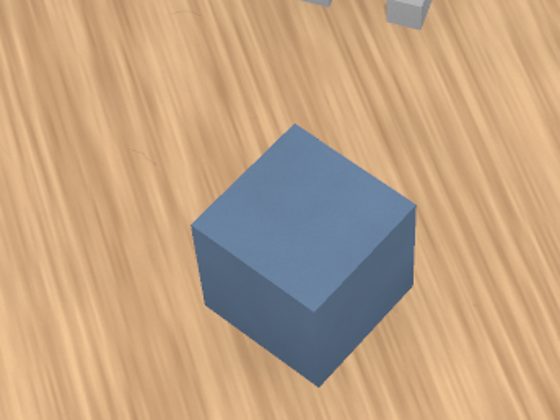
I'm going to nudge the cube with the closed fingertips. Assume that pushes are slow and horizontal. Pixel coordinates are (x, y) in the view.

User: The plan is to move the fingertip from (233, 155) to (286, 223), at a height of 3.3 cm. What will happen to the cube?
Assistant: It slides along with almost no turn.
